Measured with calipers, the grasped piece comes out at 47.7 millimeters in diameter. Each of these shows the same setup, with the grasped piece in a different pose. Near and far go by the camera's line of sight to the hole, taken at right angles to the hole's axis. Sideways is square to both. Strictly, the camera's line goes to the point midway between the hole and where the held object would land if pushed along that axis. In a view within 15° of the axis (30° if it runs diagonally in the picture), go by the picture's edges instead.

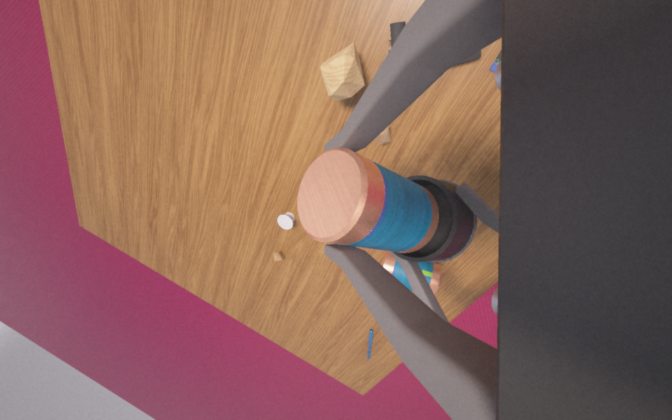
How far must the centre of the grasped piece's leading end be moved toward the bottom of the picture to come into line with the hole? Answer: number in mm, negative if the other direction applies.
-0.5

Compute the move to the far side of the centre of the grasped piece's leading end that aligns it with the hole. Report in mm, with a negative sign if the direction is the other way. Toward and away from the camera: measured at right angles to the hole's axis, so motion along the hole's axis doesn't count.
-3.7
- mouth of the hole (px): (413, 218)
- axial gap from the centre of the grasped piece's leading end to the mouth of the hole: 3.9 mm

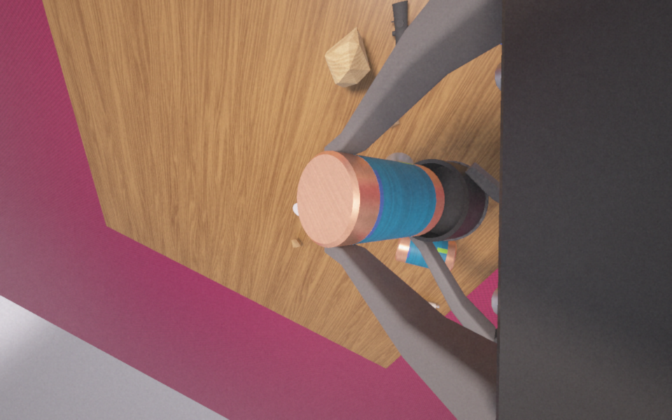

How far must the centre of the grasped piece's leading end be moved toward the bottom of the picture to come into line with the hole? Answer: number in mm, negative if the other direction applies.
0.0

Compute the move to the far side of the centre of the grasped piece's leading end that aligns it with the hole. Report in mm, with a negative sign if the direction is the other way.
0.0
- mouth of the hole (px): (426, 200)
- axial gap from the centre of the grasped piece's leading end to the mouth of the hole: 18.5 mm

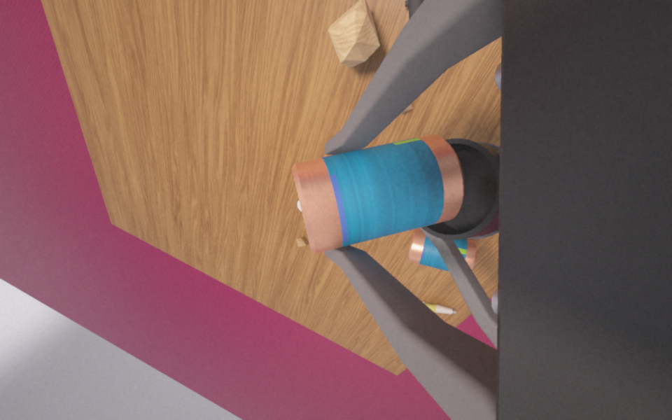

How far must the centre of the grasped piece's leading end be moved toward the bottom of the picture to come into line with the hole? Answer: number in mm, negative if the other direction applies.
6.4

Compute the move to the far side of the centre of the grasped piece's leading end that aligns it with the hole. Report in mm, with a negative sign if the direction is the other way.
1.9
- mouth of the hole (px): (448, 189)
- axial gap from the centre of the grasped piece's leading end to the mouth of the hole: 13.7 mm

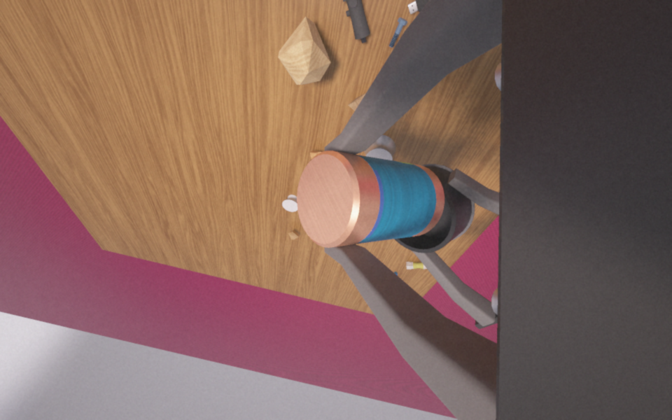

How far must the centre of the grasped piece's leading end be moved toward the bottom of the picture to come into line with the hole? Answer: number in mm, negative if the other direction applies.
8.9

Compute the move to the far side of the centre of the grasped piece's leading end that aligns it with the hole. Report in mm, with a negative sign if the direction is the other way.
9.4
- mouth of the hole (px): (414, 214)
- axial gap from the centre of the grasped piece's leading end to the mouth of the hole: 7.8 mm

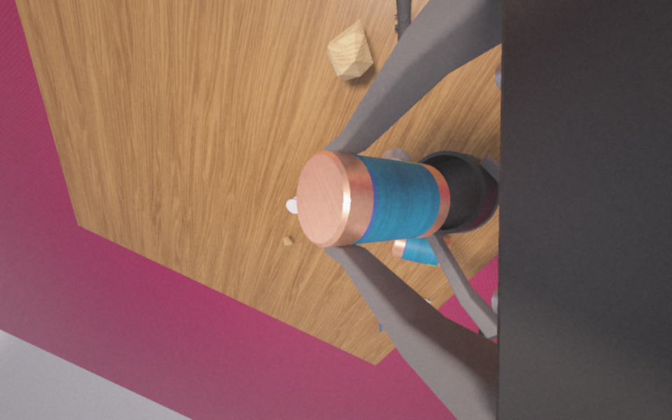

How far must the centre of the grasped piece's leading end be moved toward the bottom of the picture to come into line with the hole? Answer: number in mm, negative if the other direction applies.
-6.1

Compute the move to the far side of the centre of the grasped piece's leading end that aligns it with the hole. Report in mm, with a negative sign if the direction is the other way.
-2.5
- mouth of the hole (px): (440, 192)
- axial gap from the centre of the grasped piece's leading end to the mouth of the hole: 26.9 mm
